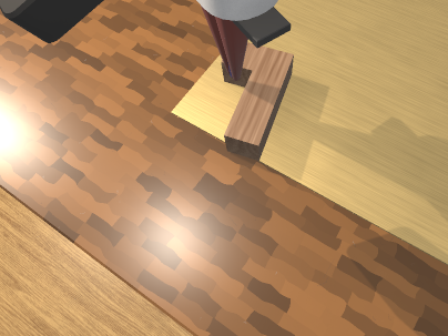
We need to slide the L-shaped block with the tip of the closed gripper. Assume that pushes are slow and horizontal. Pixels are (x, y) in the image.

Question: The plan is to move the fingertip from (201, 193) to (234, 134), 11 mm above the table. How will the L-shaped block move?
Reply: It slides along with almost no turn.

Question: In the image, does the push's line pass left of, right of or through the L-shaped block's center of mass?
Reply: Through it

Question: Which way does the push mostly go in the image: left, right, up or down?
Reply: up
